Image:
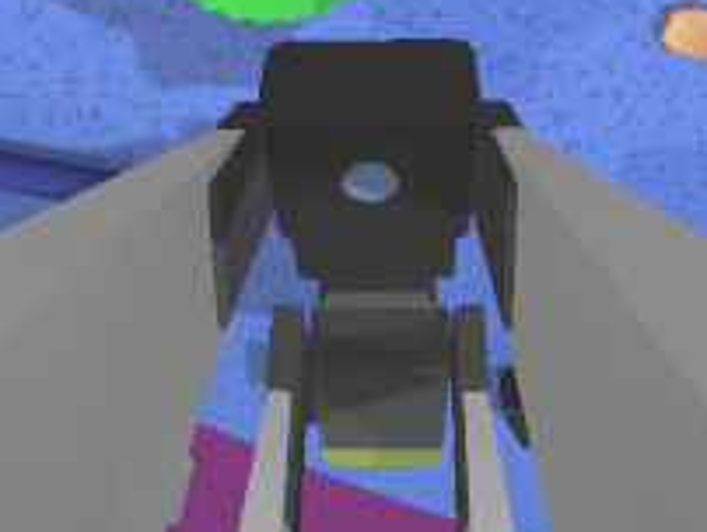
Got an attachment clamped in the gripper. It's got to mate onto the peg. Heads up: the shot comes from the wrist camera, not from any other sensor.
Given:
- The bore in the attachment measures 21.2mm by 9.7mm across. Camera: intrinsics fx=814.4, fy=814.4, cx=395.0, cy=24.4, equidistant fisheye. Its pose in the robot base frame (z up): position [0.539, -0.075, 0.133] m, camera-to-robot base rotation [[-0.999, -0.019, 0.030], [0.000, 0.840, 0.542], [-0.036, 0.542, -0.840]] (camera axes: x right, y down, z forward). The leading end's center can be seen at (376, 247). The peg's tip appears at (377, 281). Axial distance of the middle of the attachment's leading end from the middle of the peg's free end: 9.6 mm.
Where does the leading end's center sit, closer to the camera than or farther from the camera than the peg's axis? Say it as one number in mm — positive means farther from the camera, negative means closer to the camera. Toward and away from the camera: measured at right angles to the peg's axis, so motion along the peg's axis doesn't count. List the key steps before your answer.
Leading end at (376, 247), peg at (377, 281)
Gap along the axis ≈ 9.6 mm
Pushed straight on, it lands at (377, 281)
Its miss has a component of 0.2 px farther from the camera
Scale that way ≈ 4.95 px/mm
Offset = 0.2 / 4.95 = 0.0 mm
Answer: 0.0
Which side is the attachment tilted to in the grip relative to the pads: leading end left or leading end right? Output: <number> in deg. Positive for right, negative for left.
0
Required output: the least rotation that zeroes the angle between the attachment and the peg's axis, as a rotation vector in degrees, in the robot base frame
[0, 0, 0]
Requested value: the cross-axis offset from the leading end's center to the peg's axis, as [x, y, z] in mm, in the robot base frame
[0.0, 0.0, 0.0]
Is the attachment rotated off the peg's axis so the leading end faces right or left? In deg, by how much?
0 degrees
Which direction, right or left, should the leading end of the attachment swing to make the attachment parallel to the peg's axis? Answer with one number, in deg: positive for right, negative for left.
0
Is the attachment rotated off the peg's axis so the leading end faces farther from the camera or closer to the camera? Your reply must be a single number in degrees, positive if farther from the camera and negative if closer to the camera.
0
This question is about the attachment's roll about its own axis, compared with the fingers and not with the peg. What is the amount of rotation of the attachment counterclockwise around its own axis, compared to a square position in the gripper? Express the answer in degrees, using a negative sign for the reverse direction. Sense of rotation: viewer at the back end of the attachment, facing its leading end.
0
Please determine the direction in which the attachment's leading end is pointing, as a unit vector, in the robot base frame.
[0.00, 1.00, -0.10]
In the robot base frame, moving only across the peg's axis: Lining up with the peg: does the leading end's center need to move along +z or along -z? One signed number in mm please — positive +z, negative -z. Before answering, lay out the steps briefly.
Move right ≈ 0.0 mm, along [-1.00, -0.01, -0.08]
Move farther from the camera ≈ 0.0 mm, along [0.08, -0.10, -0.99]
z: 0.0 × -0.08 + 0.0 × -0.99 = 0.0 mm
Answer: 0.0
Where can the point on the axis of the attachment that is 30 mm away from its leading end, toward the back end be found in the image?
(370, 112)
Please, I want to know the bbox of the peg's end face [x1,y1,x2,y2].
[329, 271, 425, 291]
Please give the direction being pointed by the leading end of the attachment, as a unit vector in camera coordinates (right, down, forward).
[0.01, 0.78, 0.62]
